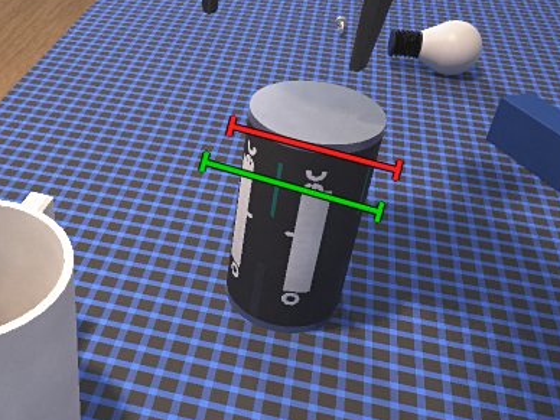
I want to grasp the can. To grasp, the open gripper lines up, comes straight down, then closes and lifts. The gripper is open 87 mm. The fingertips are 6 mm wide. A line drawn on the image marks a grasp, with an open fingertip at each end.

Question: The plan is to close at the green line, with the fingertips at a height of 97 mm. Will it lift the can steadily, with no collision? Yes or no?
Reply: No
